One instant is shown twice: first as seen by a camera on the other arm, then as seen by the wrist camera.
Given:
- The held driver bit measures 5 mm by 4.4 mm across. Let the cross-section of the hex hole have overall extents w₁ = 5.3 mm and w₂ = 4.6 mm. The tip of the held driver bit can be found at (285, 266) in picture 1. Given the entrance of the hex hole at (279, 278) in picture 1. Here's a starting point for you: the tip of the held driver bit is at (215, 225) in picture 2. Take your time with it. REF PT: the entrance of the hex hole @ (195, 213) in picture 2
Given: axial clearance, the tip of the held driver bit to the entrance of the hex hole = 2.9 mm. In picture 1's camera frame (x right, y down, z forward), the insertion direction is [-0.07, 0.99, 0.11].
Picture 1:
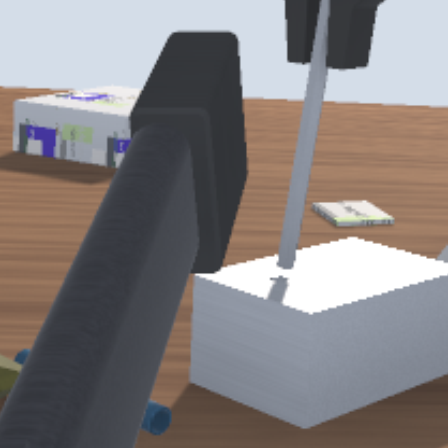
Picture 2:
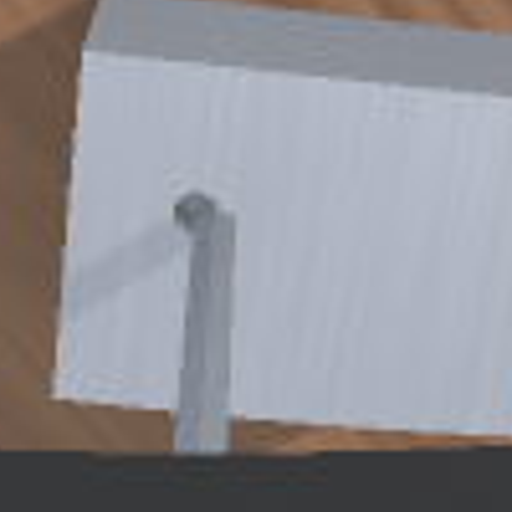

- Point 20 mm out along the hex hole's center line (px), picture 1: (282, 202)
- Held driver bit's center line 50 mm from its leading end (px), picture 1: (316, 82)
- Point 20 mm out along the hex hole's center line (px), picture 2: (194, 295)
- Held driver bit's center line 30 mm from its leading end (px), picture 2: (202, 413)
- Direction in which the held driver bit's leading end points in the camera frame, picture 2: [0.04, -0.40, 0.91]
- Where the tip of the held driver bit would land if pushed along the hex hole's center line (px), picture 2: (214, 214)
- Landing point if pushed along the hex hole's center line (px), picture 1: (284, 277)
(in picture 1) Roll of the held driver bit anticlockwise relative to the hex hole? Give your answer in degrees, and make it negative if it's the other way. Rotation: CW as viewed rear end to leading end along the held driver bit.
7
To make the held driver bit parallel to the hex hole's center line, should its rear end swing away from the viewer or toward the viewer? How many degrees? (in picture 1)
Away, 8 deg
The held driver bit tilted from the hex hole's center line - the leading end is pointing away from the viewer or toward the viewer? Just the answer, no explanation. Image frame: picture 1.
Away
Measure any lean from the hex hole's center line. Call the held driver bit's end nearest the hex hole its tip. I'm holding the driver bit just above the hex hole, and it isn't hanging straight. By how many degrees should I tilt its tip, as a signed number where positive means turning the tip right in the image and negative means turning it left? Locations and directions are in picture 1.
6°
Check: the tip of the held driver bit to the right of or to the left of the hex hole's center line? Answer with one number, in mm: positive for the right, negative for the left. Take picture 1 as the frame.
1.4
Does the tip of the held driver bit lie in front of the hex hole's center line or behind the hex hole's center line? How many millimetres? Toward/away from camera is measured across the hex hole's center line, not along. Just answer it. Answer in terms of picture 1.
Behind, 1.5 mm
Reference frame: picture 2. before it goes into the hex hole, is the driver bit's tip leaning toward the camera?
yes
